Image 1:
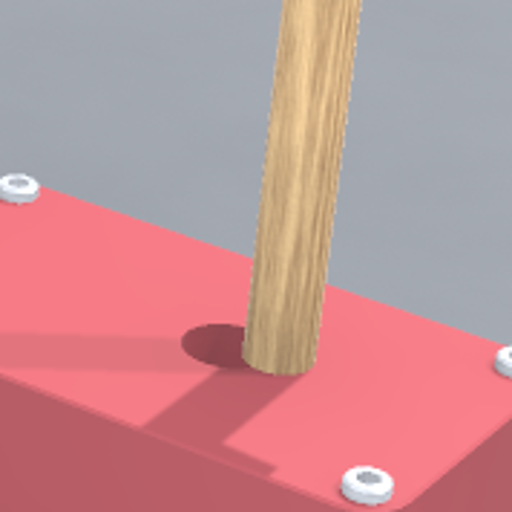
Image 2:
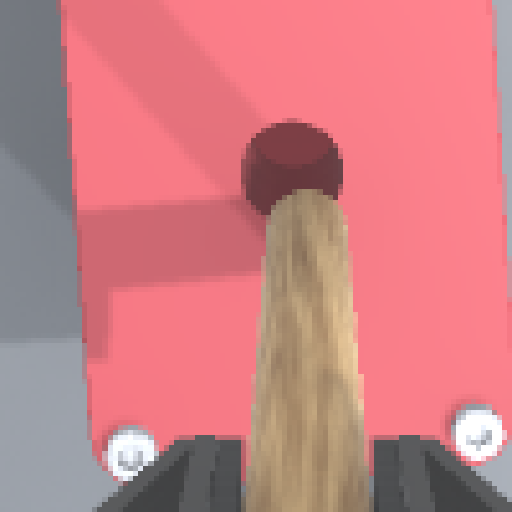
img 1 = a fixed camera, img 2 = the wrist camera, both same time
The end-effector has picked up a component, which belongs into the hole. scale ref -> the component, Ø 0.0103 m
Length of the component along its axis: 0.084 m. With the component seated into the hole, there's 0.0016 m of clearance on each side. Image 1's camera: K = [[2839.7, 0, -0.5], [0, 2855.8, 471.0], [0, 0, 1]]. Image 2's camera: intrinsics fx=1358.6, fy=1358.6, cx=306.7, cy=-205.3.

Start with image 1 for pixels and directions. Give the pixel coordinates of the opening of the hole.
x=228, y=345

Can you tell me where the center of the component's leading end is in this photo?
x=278, y=357

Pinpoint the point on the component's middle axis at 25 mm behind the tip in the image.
x=298, y=194

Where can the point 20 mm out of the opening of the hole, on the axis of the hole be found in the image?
x=242, y=217

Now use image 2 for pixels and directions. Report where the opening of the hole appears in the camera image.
x=291, y=172

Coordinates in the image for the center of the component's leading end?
x=307, y=229

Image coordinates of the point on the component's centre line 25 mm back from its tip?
x=307, y=307

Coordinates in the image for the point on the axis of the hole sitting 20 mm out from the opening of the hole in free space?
x=289, y=225

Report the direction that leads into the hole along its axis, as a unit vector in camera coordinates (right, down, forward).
[0.00, -0.03, 1.00]

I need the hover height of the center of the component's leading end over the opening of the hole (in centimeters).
0.02

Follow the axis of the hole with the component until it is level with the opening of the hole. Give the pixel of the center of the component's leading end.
x=307, y=228

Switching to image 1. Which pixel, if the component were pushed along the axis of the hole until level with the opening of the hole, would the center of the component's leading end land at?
x=278, y=358

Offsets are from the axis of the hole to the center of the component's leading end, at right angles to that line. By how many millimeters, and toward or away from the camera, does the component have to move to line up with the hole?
2.1 mm away from the camera.

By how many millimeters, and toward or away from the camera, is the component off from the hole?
2.1 mm toward the camera.
